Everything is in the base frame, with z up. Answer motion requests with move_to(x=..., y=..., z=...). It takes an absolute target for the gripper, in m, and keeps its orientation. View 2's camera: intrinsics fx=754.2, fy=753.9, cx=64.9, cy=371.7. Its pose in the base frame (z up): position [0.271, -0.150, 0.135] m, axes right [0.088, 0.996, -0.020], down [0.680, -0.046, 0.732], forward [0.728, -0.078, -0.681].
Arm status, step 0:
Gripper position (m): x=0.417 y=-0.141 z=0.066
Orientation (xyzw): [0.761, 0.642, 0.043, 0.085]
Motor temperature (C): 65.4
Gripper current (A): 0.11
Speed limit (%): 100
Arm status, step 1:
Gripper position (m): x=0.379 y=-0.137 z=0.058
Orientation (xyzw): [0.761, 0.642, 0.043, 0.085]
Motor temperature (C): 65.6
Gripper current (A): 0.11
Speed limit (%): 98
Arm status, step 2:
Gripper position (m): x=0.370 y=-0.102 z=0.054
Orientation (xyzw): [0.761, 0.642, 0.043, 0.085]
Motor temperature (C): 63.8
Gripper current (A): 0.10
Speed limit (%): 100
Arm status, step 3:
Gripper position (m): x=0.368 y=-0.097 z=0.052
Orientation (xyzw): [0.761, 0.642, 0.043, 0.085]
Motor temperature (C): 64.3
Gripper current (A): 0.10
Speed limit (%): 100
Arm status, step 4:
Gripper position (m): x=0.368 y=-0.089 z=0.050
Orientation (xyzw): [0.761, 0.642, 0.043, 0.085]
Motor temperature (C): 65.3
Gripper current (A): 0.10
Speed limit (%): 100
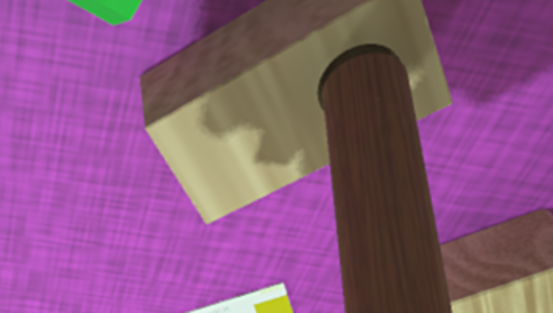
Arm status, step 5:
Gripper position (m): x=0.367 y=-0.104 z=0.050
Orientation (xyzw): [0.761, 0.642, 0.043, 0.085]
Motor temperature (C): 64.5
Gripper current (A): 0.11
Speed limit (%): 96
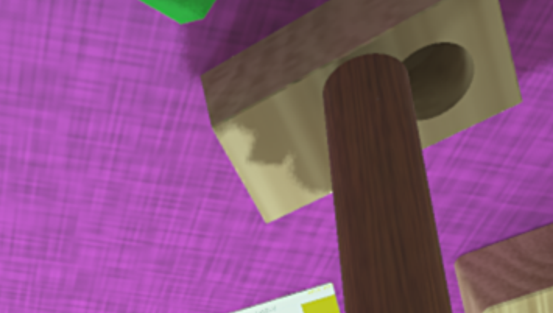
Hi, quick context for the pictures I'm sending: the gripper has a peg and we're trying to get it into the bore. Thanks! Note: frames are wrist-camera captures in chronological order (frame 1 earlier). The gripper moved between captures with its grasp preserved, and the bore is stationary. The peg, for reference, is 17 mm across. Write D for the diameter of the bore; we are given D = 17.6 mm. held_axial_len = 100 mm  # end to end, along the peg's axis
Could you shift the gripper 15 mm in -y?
move_to(x=0.367, y=-0.119, z=0.050)

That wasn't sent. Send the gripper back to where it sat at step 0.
move_to(x=0.417, y=-0.141, z=0.066)
